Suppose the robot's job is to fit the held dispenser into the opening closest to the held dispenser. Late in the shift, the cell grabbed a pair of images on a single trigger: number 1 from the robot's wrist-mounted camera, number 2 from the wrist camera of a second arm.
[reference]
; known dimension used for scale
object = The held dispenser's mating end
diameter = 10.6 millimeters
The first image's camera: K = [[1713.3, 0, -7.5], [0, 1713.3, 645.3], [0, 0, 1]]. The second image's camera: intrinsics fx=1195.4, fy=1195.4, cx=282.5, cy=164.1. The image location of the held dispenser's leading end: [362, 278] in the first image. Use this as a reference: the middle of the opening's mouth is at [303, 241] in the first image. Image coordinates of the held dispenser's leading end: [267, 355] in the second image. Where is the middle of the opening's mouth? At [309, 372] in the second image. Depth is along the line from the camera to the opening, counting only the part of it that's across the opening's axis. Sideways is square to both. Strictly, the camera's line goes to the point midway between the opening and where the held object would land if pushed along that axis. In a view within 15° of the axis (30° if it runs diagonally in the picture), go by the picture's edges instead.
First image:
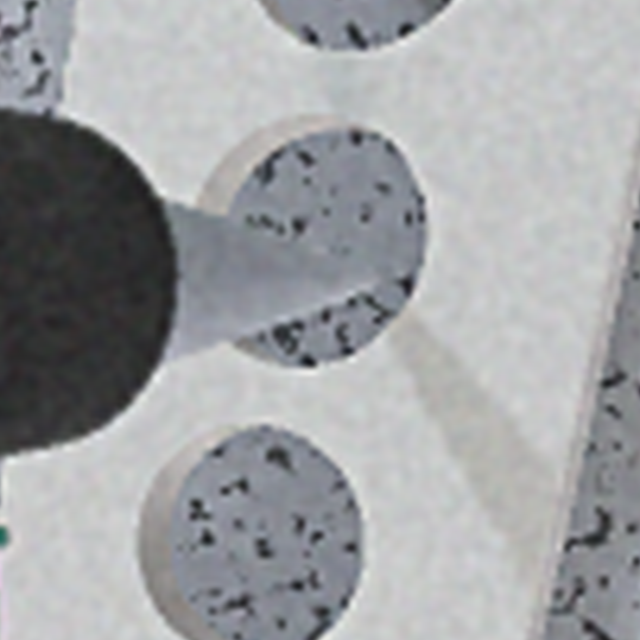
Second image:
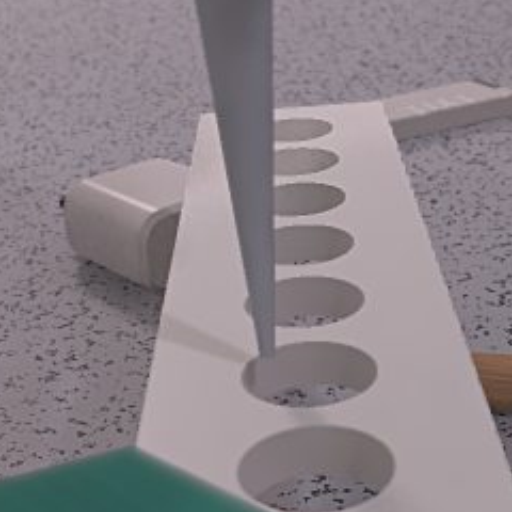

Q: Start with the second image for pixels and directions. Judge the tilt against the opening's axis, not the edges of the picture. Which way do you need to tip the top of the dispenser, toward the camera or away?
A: toward
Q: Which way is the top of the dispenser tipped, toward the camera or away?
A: away
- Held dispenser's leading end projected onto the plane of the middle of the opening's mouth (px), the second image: [268, 367]
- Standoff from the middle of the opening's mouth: 1.8 mm
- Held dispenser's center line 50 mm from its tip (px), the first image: [64, 284]
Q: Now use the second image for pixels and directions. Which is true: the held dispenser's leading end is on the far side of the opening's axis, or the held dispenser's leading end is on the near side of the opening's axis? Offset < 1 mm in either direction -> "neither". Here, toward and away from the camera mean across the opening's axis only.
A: Far side
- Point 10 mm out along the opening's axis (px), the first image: [258, 226]
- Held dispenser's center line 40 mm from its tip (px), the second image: [239, 60]
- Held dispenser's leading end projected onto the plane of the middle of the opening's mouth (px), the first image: [369, 280]
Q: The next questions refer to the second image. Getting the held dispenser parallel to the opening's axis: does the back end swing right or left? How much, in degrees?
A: Right, 1°
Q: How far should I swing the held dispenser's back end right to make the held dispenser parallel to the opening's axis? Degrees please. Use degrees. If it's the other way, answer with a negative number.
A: 1
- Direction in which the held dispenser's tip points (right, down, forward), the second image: [0.09, 0.97, 0.23]
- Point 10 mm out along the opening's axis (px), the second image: [304, 304]
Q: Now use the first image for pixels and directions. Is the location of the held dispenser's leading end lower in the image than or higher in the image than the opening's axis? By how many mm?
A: Lower, 1.2 mm
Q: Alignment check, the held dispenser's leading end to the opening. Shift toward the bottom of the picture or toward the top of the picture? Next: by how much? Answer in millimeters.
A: Up, 1.2 mm
